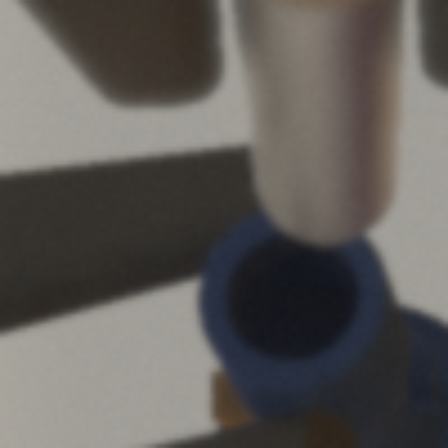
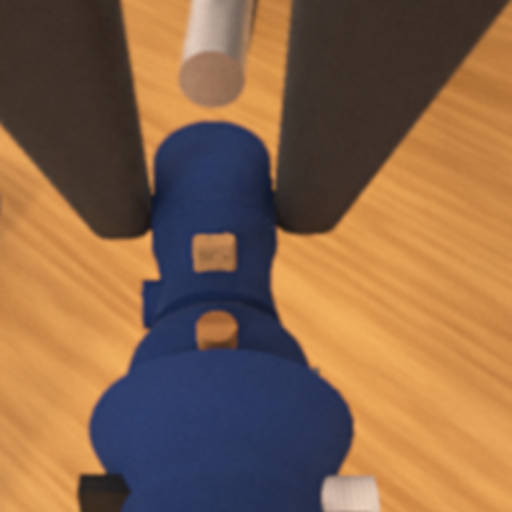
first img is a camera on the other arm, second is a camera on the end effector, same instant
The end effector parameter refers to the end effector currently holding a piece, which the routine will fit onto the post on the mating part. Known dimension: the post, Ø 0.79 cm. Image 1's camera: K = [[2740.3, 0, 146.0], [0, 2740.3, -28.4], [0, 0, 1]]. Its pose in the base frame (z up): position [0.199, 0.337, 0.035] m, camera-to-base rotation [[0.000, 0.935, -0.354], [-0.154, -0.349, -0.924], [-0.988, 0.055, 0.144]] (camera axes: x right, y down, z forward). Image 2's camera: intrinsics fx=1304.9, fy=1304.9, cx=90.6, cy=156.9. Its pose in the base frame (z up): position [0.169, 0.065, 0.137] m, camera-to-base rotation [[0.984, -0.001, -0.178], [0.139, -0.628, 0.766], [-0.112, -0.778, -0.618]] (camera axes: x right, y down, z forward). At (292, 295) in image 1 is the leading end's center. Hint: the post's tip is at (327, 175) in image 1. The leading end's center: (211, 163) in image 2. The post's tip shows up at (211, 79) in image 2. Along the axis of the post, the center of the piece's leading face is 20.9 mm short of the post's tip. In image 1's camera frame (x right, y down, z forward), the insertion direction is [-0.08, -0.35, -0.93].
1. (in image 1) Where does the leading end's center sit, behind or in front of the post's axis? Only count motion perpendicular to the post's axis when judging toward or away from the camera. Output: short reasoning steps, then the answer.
Image 1: leading end at (292, 295), post at (327, 175)
Image 2: leading end at (211, 163), post at (211, 79)
Let g be the gap along the axis, d the offset away from image 1's camera, and s the offset to the right in image 1
s ≈ -2.6 mm
In image 1 it looks 7.4 mm out along the axis: 0.28 g - 0.96 d - 0.03 s = 7.4
In image 2 it looks 8.5 mm out along the axis: 0.52 g + 0.1 d + 0.85 s = 8.5
Solving: g = 20.9 mm, d = -1.5 mm
Final answer: In front
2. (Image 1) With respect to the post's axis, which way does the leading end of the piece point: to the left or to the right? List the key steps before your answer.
Leading end at (292, 295)
30 mm back along its center line: (356, 429)
If it were straight, that would be at (302, 396)
The difference has a component of 51.2 px to the right
At about 13.83 px/mm, that's 51.2 / 13.83 = 3.7 mm
Its back end leans asin(3.7 / 30) = 7° that way, so its leading end points to the left
Final answer: Left
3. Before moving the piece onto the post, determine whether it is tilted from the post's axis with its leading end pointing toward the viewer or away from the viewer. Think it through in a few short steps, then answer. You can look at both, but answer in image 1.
Leading end at (292, 295)
30 mm back along its center line: (356, 429)
If it were straight, that would be at (302, 396)
The difference has a component of 38.3 px toward the viewer
At about 13.71 px/mm, that's 38.3 / 13.71 = 2.8 mm
Its back end leans asin(2.8 / 30) = 5° that way, so its leading end points away from the viewer
Final answer: Away
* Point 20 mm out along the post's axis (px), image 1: (331, 266)
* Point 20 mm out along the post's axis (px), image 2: (197, 178)
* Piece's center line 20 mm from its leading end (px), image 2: (216, 308)
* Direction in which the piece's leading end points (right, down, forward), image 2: [0.05, -0.66, 0.75]
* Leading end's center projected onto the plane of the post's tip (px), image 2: (224, 61)
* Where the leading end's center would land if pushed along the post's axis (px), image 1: (282, 204)
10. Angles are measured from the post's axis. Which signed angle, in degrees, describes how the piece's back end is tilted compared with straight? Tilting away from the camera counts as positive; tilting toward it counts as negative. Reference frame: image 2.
+7°
